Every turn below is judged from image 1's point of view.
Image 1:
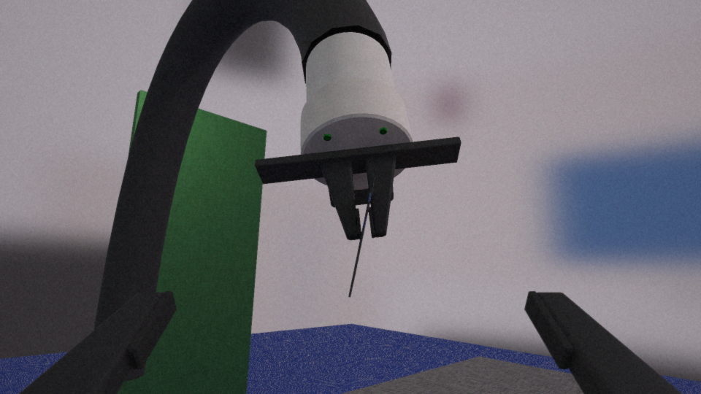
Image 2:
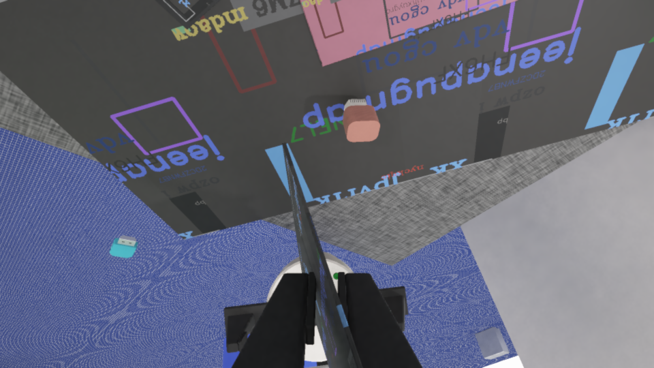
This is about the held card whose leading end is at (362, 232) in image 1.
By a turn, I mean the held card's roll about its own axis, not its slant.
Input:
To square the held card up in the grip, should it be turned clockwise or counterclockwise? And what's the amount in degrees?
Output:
Counterclockwise, 18°
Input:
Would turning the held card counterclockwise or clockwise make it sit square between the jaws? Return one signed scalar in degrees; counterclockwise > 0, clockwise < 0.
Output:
18
